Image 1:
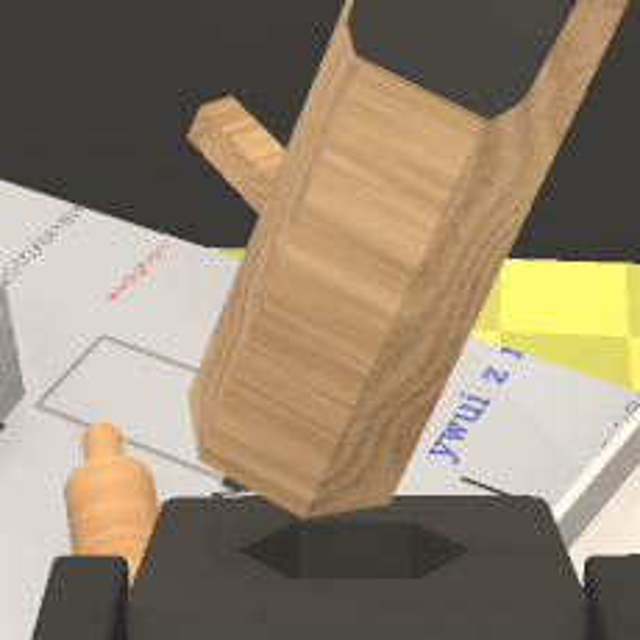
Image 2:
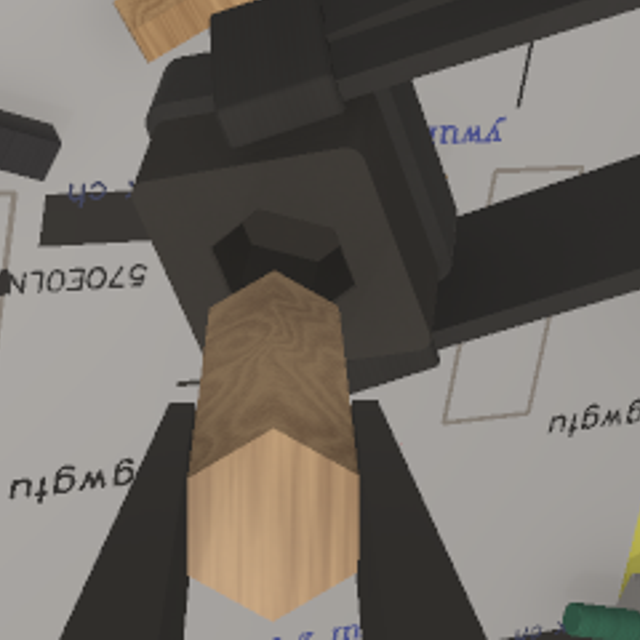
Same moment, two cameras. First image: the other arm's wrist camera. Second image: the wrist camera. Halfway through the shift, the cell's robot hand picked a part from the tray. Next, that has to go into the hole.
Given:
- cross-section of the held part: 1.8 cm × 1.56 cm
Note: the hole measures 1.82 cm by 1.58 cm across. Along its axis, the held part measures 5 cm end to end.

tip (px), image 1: (287, 448)
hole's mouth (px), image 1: (354, 546)
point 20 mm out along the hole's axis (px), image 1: (351, 291)
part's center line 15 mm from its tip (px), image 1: (357, 288)
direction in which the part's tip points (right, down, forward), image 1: [-0.34, 0.84, 0.43]
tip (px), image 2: (274, 344)
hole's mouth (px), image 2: (282, 267)
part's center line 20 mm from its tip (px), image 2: (273, 405)
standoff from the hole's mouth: 7 mm
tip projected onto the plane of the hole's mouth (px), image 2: (284, 300)
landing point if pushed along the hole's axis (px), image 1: (288, 540)
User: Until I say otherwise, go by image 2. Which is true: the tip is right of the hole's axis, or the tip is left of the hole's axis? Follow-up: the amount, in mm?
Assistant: right, 1 mm
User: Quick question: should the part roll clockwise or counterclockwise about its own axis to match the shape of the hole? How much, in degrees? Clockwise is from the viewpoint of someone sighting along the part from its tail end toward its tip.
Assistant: counterclockwise, 17°
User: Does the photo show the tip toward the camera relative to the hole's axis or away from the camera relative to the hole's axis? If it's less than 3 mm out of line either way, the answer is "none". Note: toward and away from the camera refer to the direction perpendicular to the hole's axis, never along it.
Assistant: away
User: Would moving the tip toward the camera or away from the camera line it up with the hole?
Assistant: toward
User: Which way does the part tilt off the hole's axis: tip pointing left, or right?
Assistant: left
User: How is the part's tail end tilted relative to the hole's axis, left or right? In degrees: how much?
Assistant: right, 4°
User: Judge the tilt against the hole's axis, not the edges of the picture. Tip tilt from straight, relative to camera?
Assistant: 28° away from the camera.
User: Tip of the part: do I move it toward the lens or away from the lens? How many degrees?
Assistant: Toward the lens, 28°
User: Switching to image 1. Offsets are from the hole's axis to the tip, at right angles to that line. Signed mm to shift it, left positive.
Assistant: -5 mm
